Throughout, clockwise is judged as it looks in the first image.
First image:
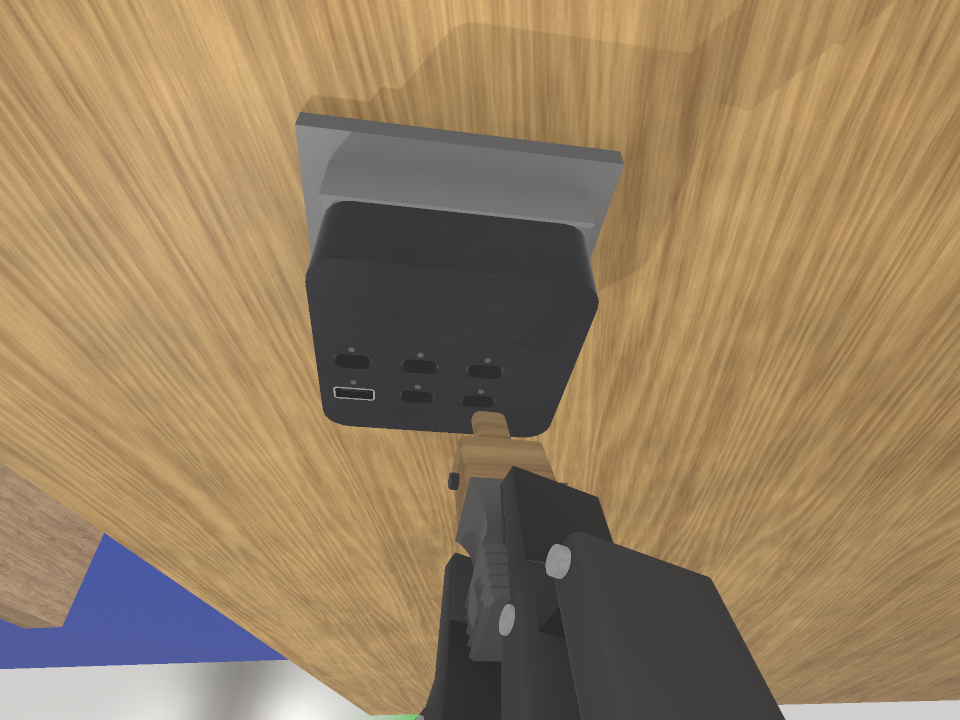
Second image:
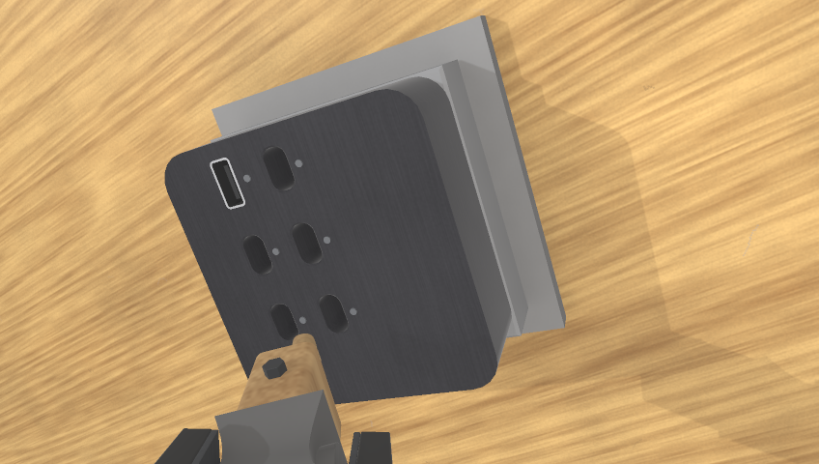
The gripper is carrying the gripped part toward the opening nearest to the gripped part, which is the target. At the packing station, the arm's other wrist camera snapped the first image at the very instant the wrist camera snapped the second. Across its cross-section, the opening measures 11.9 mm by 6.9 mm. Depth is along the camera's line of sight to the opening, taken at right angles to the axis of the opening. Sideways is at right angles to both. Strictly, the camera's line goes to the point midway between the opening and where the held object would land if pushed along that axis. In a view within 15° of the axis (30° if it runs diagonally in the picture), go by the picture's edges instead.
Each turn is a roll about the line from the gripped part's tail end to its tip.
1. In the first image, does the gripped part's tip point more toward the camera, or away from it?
Away
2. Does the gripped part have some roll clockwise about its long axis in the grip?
No
